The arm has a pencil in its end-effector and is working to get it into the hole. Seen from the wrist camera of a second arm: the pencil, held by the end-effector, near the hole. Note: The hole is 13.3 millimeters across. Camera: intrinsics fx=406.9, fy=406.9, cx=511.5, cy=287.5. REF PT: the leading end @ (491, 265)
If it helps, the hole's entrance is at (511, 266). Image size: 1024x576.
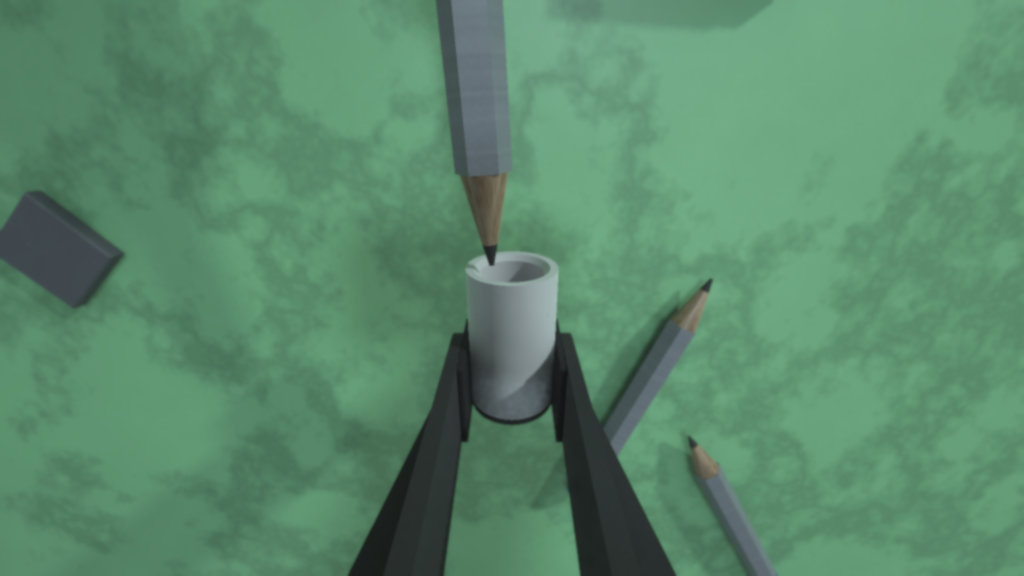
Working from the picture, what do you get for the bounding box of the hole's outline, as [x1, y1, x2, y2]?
[479, 255, 544, 279]
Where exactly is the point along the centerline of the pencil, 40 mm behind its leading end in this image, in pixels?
(472, 31)
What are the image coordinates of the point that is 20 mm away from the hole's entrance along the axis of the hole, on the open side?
(511, 165)
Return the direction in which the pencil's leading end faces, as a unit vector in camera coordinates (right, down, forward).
[0.06, 0.92, 0.39]
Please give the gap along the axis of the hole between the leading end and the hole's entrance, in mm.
1 mm
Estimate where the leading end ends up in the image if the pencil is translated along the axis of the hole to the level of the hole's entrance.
(491, 270)
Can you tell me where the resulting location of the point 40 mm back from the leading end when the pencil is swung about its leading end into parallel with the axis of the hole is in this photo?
(486, 29)
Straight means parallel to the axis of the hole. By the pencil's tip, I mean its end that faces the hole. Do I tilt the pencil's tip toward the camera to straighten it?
No.
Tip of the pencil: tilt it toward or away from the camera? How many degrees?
Away, 1.8°
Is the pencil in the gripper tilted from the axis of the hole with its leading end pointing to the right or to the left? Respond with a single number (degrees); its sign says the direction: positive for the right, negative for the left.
3.4
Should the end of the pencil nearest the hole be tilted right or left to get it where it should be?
left
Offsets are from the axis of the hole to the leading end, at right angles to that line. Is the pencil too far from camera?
No
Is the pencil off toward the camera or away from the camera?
toward the camera
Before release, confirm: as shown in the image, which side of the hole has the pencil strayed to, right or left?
Left
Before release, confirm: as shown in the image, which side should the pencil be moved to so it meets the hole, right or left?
Right
